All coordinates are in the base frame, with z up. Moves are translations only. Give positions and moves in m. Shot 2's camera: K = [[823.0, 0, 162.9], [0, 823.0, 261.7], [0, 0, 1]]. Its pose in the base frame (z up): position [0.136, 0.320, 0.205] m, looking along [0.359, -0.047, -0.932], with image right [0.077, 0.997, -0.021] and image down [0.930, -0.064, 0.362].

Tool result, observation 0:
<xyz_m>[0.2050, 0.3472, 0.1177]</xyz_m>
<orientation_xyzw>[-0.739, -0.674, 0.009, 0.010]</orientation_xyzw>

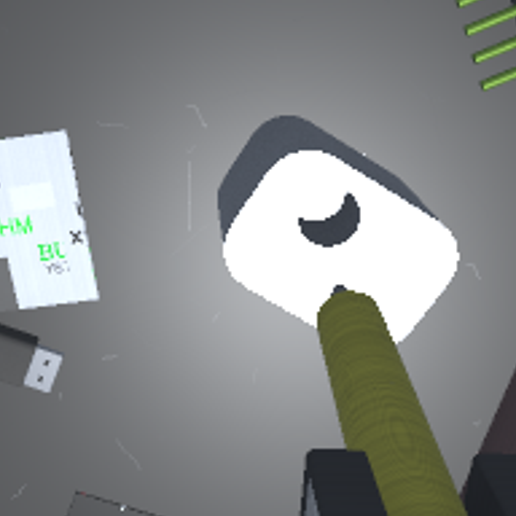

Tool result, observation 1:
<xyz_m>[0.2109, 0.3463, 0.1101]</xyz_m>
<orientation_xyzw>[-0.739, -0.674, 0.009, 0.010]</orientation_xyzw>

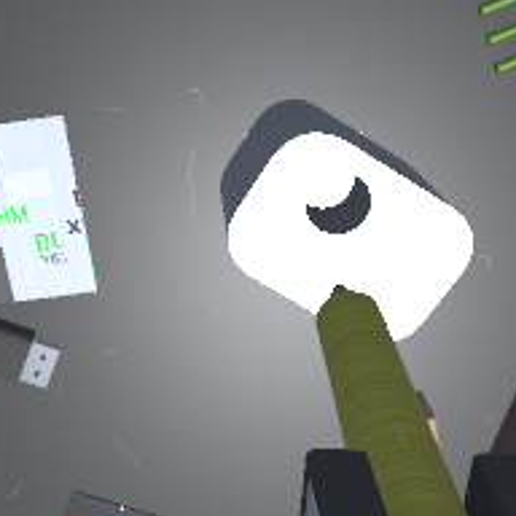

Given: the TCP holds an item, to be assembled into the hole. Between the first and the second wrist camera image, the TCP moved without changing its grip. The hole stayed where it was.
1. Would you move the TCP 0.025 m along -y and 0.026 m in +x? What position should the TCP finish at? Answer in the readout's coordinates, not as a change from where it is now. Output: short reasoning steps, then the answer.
Now at [0.2109, 0.3463, 0.1101]
Move by [0.0260, -0.0250, 0.0000]
x: 0.2109 + 0.0260 = 0.2369
y: 0.3463 - 0.0250 = 0.3213
z: 0.1101 + 0.0000 = 0.1101
So: [0.2369, 0.3213, 0.1101]
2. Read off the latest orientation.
[-0.739, -0.674, 0.009, 0.010]
